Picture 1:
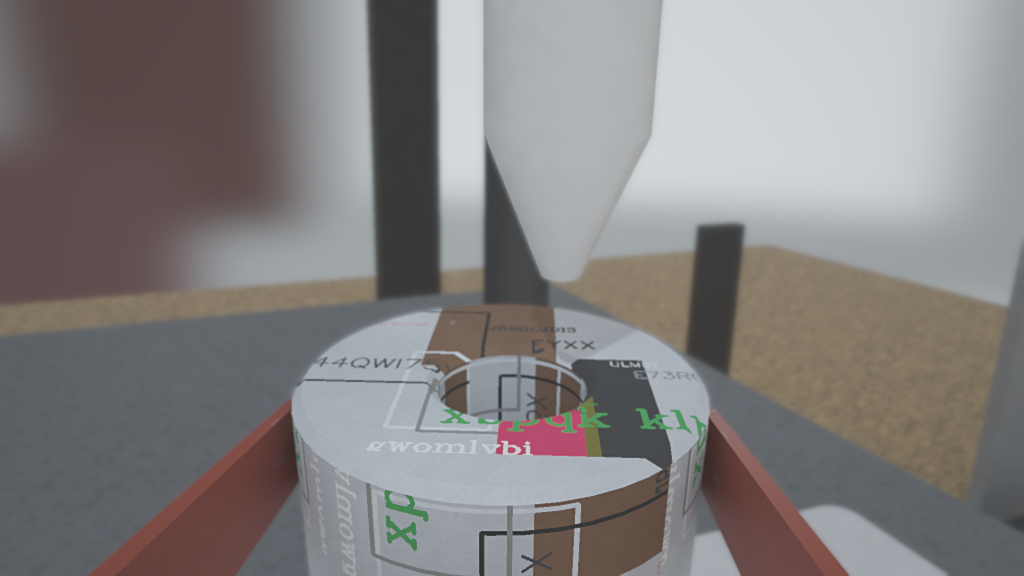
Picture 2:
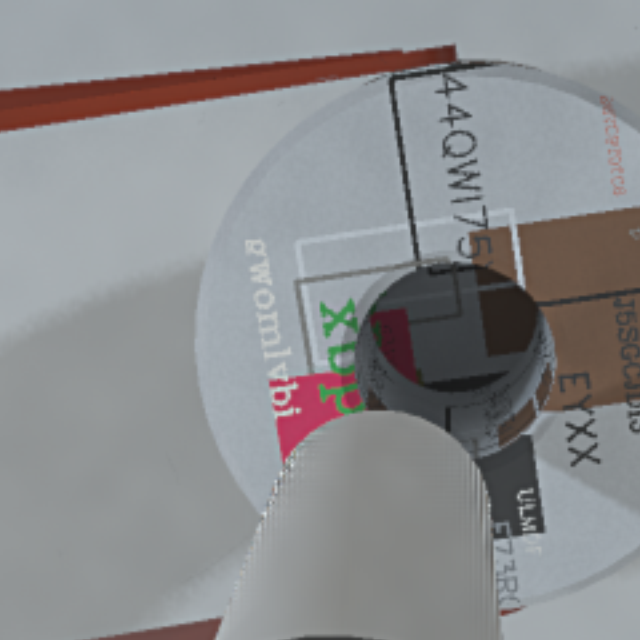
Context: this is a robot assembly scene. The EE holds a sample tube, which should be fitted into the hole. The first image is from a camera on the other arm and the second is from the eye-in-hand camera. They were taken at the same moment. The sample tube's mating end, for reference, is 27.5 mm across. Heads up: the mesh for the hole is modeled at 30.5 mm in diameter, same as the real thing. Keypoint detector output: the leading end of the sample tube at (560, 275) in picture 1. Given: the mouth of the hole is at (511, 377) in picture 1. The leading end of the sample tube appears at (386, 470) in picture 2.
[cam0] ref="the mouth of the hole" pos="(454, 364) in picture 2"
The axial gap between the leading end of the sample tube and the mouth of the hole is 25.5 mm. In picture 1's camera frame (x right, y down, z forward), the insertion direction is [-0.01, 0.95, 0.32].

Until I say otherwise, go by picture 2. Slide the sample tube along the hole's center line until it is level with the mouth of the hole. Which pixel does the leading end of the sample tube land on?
(392, 431)
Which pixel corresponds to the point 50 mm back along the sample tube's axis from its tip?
(371, 579)
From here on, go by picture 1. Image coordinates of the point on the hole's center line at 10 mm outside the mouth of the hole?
(512, 332)
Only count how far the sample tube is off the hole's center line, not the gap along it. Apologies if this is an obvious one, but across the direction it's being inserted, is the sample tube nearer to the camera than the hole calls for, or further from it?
nearer
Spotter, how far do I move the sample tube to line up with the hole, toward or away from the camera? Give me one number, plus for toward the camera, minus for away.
-10.8 mm
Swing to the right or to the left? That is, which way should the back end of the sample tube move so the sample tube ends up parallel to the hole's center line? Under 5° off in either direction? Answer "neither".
neither
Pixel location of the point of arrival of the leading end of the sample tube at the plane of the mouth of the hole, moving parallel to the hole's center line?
(556, 404)
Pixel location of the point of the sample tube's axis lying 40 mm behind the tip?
(570, 32)
